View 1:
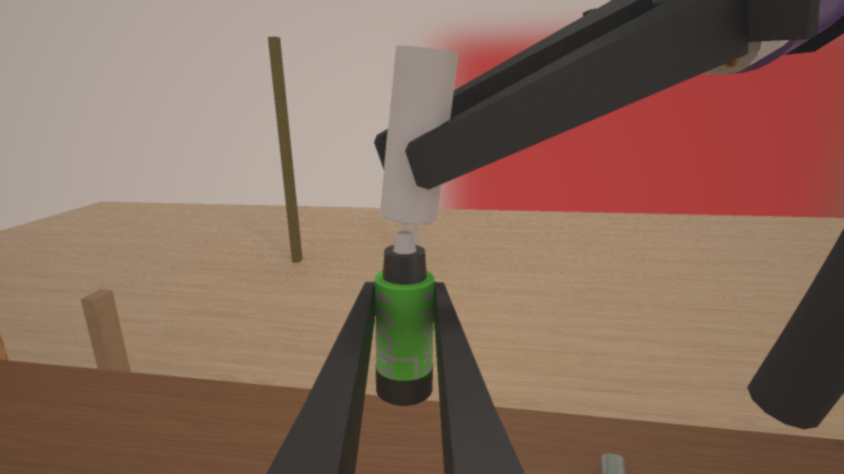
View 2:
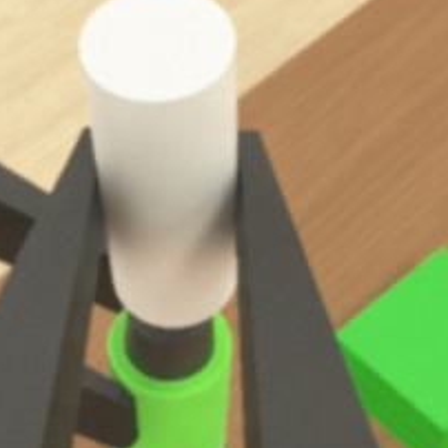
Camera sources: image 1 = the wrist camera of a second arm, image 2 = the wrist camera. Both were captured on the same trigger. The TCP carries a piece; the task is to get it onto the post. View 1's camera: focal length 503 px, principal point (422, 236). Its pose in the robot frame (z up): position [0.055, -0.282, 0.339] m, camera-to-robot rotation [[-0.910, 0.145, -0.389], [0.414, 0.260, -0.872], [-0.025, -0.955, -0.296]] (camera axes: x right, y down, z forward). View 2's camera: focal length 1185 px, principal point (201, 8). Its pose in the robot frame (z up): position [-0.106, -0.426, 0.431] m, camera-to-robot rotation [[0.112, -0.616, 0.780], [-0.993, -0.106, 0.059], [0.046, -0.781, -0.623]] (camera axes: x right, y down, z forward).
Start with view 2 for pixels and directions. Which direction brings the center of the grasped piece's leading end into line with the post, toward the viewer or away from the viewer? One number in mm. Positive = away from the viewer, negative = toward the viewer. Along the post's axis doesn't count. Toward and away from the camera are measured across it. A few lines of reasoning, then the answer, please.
View 2: leading end at (175, 272), post at (170, 283)
View 1: leading end at (408, 216), post at (404, 232)
Let g be the gap along the axis, d the offset away from view 2's camera, and s the offset to the right in view 2
s ≈ 0.7 mm
In view 2 it looks 1.5 mm out along the axis: 0.6 g + 0.8 d = 1.5
In view 1 it looks 4.9 mm out along the axis: 0.96 g - 0.14 d + 0.25 s = 4.9
Solving: g = 4.7 mm, d = -1.6 mm
So: 1.6
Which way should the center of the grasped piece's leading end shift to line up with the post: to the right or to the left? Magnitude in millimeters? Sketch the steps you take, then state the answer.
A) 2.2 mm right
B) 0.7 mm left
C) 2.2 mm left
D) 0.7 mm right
Leading end at (175, 272), post at (170, 283)
Gap along the axis ≈ 4.7 mm
Pushed straight on, it lands at (175, 293)
Its miss has a component of 4.9 px to the right
Scale that way ≈ 7.06 px/mm
Offset = 4.9 / 7.06 = 0.7 mm
So: B
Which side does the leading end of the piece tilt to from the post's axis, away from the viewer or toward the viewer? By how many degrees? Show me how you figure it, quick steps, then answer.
If it were straight, the piece would be seen about 37° from end-on
It's seen about 32° from end-on
Its tail end leans 37 - 32 = 5° toward the viewer, so its leading end points away from the viewer
So: 5° away
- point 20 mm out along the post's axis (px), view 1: (405, 166)
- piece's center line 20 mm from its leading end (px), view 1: (415, 149)
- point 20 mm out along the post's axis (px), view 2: (171, 190)
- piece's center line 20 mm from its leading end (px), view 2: (168, 187)
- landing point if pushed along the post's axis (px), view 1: (408, 231)
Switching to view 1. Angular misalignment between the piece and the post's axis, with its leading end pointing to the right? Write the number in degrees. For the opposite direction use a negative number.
-6
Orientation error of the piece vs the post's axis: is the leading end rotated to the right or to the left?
left
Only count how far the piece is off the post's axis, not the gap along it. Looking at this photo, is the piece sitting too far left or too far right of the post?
It's sitting too far right.
